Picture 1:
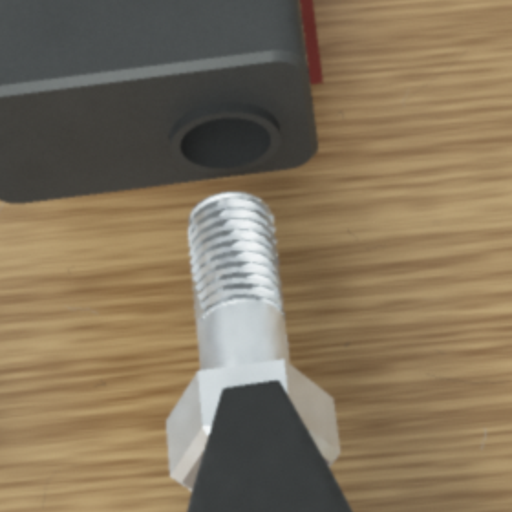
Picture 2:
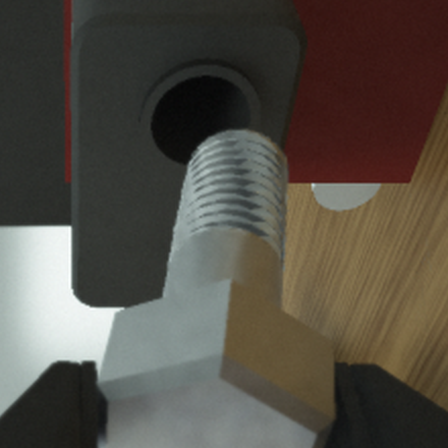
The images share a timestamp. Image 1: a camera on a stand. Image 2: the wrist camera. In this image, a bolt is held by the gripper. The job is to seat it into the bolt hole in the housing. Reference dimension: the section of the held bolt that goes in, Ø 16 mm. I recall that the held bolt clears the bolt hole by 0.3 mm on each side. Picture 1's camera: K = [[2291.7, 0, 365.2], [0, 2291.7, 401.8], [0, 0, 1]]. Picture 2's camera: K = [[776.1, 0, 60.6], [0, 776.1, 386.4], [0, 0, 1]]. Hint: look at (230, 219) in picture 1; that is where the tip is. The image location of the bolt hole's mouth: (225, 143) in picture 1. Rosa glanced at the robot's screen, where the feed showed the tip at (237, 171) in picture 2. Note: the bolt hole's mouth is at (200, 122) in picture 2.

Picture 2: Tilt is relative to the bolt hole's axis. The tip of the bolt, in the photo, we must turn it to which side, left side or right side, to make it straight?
left
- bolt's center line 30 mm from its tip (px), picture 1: (243, 346)
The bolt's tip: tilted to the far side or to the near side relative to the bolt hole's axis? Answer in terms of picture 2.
far side
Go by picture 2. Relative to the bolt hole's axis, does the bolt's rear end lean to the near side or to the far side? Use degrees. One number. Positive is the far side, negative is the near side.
-4
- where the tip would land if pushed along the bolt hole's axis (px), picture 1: (223, 158)
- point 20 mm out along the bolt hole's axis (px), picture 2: (212, 191)
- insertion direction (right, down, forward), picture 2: [0.03, -0.75, 0.66]
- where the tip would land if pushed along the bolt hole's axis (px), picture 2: (227, 127)
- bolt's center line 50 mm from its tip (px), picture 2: (208, 406)
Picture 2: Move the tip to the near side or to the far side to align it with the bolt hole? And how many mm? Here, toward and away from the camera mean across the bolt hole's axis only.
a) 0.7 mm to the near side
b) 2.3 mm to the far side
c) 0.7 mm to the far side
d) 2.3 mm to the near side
d
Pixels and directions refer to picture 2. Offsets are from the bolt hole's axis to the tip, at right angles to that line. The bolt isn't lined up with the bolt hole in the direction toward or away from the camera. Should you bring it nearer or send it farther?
Nearer
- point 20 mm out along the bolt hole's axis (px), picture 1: (235, 237)
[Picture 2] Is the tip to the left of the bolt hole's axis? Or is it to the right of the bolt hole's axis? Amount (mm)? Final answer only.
right, 4.2 mm
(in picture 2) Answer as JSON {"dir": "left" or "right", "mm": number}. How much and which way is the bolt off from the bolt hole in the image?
{"dir": "right", "mm": 4.2}
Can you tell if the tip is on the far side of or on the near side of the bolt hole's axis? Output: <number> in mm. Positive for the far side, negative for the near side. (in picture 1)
4.8
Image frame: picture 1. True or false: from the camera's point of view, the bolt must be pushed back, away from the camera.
False
